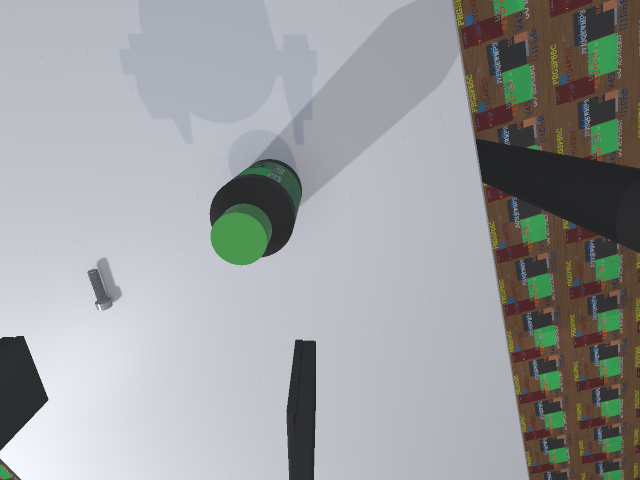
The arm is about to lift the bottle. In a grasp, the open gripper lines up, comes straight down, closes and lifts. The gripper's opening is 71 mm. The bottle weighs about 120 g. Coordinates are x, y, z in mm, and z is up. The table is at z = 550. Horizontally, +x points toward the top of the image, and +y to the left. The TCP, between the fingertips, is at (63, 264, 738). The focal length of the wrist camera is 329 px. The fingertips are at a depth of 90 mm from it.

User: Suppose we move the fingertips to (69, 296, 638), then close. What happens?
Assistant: A finger hits the bottle on the way in.

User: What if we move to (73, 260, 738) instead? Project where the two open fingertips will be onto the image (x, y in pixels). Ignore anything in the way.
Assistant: (41, 338) and (310, 341)

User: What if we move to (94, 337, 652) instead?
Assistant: (11, 187) and (157, 188)

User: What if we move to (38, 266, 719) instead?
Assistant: (98, 385) and (298, 388)

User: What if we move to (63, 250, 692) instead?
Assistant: (163, 286) and (339, 288)

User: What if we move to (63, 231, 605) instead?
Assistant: (253, 219) and (362, 220)

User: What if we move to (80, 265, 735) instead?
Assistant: (22, 309) and (292, 312)

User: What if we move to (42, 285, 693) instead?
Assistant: (89, 329) and (255, 331)
